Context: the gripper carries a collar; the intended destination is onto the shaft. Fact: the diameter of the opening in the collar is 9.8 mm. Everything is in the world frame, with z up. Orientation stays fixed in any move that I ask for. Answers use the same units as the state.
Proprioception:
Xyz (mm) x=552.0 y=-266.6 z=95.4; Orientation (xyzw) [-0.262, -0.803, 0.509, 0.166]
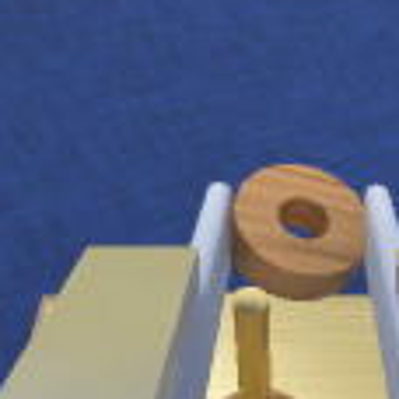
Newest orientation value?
[-0.262, -0.803, 0.509, 0.166]

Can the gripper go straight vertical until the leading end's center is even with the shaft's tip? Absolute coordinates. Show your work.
Now at x=552.0 y=-266.6 z=95.4
Move by x=0.0 y=0.0 z=-14.8
x: 552.0 + 0.0 = 552.0
y: -266.6 + 0.0 = -266.6
z: 95.4 - 14.8 = 80.6
Answer: x=552.0 y=-266.6 z=80.6
